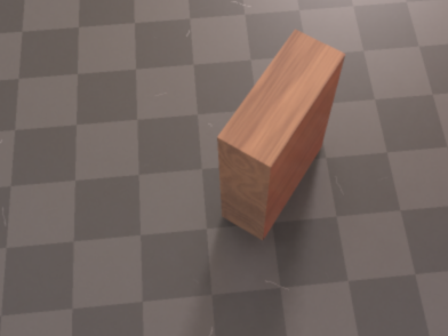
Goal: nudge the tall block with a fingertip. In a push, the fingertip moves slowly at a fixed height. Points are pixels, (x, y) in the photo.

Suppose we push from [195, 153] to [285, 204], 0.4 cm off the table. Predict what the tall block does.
It slides, and turns counterclockwise by about 50° (seen from above).
